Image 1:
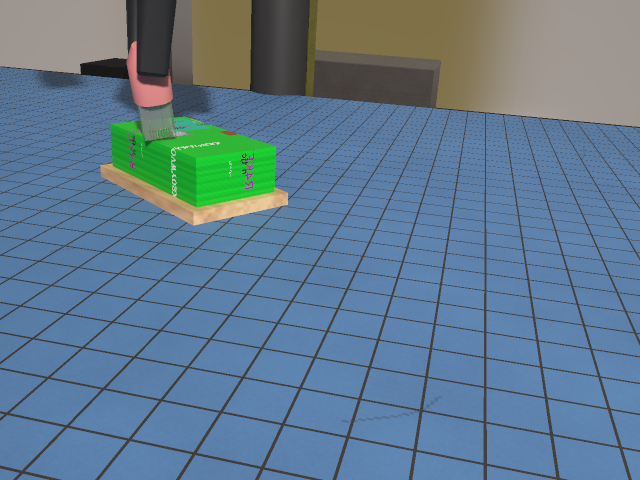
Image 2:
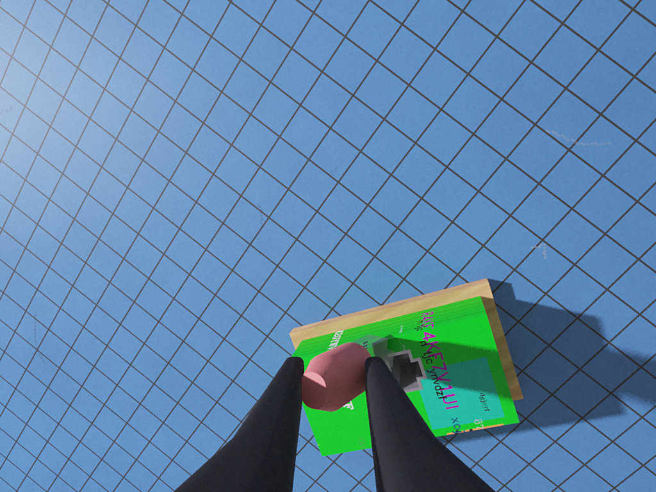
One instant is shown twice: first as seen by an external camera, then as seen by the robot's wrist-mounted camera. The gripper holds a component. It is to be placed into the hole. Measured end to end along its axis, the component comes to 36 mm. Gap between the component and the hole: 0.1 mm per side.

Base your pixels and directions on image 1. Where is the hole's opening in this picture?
x=171, y=134
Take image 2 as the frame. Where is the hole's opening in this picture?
x=403, y=372
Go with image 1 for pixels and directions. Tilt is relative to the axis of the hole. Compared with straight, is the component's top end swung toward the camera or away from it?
The top end is swung toward the camera.
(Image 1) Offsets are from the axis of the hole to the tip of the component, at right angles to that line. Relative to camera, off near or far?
Near
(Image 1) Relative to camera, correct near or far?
Far
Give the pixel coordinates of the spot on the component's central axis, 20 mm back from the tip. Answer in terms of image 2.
x=345, y=372
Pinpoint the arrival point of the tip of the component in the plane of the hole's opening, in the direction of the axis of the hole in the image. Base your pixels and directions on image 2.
x=377, y=351
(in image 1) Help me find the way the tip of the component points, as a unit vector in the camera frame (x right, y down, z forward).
[-0.03, 0.74, 0.67]
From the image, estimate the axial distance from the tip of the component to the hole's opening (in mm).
2.0
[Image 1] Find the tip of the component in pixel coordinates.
x=159, y=134
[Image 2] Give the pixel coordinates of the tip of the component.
x=377, y=354
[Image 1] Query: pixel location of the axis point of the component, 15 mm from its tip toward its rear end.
x=153, y=99
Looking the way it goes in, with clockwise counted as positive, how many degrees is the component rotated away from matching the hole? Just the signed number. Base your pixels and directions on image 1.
+20
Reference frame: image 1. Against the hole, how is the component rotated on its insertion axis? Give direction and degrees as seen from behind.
Clockwise 20°
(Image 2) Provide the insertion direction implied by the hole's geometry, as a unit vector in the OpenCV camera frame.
[0.21, -0.21, 0.96]
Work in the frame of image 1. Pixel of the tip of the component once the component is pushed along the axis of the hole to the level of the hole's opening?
x=159, y=139
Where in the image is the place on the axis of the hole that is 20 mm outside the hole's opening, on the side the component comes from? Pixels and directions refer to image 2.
x=398, y=408
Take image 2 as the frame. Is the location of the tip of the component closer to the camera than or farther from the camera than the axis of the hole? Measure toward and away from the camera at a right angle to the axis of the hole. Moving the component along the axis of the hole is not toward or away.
Closer
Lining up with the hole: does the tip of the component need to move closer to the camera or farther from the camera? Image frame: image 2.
Farther
